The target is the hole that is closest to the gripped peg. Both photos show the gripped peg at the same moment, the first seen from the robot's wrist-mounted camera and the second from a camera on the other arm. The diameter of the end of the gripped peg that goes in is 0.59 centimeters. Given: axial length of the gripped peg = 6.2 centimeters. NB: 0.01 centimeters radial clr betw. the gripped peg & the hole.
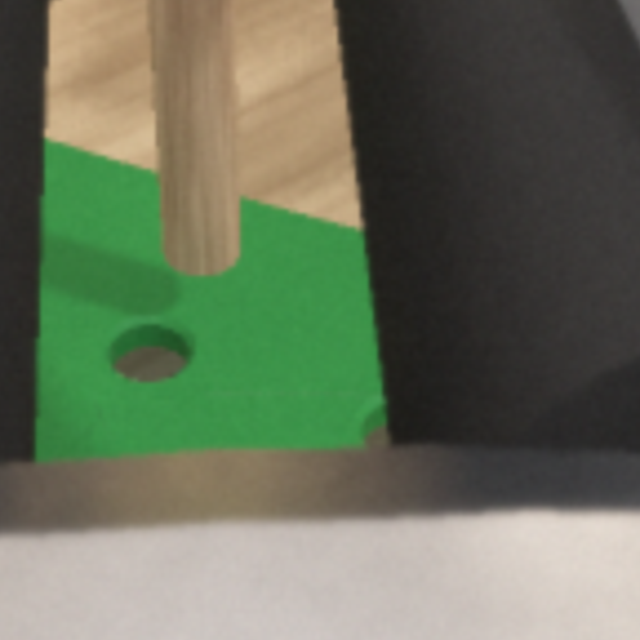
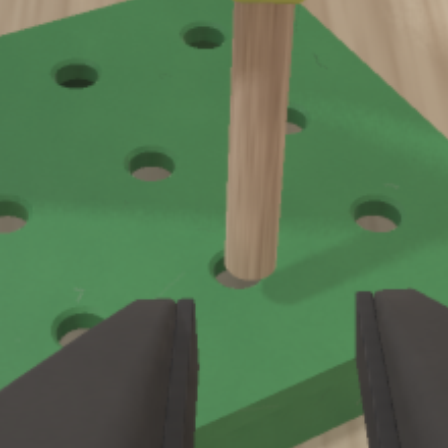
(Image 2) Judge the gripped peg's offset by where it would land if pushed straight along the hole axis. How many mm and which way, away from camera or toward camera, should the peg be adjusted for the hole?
5.9 mm away from the camera.
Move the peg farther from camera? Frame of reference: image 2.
Yes
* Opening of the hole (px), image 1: [148, 348]
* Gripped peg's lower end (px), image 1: [201, 249]
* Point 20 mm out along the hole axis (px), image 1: [134, 159]
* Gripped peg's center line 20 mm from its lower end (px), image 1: [193, 46]
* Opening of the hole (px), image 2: [238, 267]
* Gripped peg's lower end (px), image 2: [250, 262]
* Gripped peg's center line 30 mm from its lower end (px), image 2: [262, 45]
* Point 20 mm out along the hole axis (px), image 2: [244, 139]
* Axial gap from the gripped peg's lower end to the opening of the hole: 6.7 mm
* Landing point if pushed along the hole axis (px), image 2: [248, 303]
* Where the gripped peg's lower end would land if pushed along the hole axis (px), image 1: [204, 308]
